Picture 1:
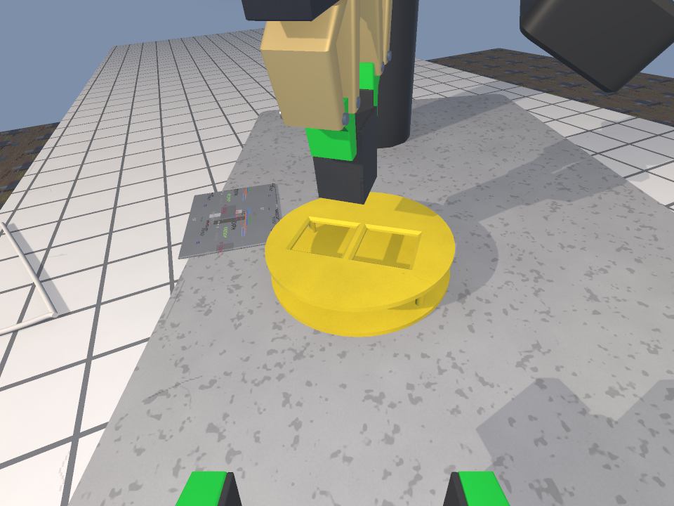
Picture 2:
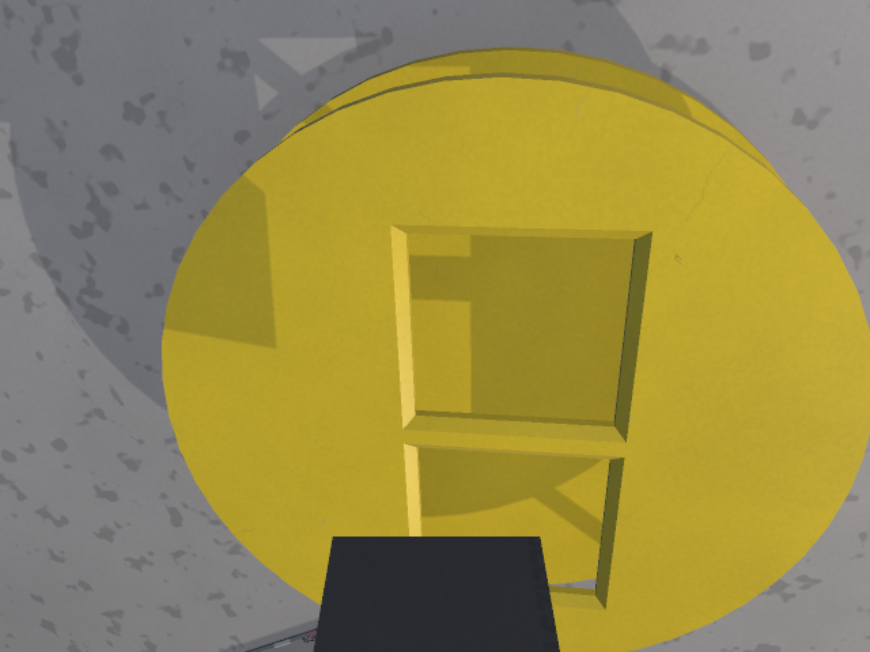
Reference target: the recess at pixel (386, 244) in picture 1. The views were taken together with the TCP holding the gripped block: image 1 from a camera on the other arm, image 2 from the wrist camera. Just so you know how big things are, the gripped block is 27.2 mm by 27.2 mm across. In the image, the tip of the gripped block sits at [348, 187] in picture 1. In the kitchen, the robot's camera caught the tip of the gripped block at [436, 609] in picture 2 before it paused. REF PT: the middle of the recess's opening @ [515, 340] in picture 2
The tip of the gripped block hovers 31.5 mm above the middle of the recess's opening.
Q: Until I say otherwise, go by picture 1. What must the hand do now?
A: Swing the gripped block's back end 8 degrees to the far side, pivoting on its leading end. Shift the gripped block 22.3 mm right and 15.5 mm to the near side. Then guide it straight in.
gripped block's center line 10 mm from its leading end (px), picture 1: [347, 172]
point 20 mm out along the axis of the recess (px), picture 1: [387, 217]
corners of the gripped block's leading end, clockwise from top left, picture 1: [334, 171], [376, 177], [364, 204], [318, 197]
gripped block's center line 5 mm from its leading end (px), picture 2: [436, 638]
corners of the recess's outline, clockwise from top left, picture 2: [404, 237], [637, 243], [615, 432], [413, 420]
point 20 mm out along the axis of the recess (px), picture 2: [509, 415]
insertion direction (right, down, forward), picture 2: [0.13, -0.50, 0.86]
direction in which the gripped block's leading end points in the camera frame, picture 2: [0.00, -0.47, 0.88]
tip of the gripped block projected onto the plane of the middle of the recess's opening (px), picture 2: [459, 463]
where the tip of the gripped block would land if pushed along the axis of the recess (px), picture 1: [350, 230]

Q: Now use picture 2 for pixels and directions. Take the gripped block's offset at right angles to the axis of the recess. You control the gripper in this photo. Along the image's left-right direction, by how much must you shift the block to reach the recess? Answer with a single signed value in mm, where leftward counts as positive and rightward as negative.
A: -6.5 mm

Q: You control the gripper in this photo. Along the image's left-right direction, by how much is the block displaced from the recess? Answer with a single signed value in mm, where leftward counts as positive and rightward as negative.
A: +6.5 mm
